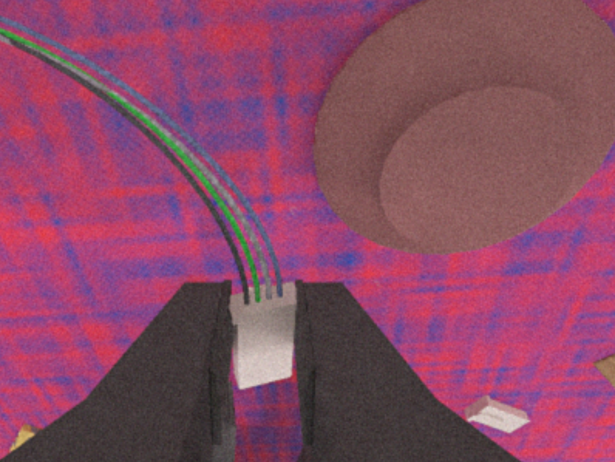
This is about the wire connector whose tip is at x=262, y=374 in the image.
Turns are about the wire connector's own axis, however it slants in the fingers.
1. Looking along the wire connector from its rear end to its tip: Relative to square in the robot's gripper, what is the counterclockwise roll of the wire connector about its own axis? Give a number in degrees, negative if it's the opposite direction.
17

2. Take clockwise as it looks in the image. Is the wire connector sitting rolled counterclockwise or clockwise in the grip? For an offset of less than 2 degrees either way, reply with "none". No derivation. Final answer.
counterclockwise
